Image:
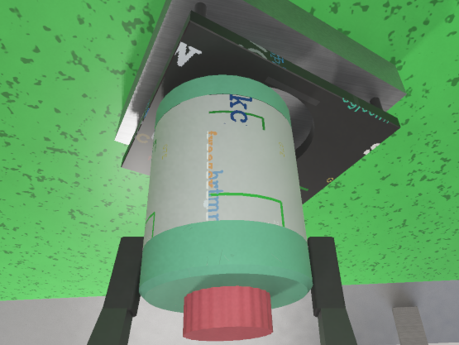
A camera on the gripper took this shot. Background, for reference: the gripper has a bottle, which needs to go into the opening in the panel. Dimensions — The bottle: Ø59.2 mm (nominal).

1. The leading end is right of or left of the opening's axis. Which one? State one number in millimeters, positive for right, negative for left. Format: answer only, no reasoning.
-13

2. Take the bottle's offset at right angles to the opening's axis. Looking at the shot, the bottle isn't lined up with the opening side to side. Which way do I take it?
Right

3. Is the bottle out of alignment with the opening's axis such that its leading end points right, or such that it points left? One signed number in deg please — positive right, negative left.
-2

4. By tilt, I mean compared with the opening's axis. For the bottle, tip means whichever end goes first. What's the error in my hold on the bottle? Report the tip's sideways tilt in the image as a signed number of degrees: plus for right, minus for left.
-2°

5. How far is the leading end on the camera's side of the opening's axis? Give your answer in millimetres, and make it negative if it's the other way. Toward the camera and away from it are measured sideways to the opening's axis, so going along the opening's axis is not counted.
+13

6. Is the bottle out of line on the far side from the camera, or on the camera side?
On the camera side, 13 mm.

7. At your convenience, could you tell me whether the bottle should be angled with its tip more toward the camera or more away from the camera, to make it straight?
Away

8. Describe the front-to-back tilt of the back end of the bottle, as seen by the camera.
Leaning away from the camera

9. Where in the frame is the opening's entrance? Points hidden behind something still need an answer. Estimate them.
(252, 135)

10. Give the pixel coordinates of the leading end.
(223, 122)

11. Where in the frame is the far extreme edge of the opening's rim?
(250, 173)

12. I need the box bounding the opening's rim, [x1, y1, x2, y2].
[189, 86, 314, 173]

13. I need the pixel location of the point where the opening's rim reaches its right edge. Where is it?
(313, 135)

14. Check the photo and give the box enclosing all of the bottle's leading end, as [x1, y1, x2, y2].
[160, 75, 285, 158]

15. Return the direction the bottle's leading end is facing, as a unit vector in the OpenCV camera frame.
[-0.05, -0.87, 0.49]

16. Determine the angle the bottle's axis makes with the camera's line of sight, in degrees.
50°

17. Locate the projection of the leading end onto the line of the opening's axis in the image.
(252, 142)

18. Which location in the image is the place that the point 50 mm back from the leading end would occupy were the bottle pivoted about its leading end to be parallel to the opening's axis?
(221, 218)

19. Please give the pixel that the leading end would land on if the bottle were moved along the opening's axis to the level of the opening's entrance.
(223, 115)
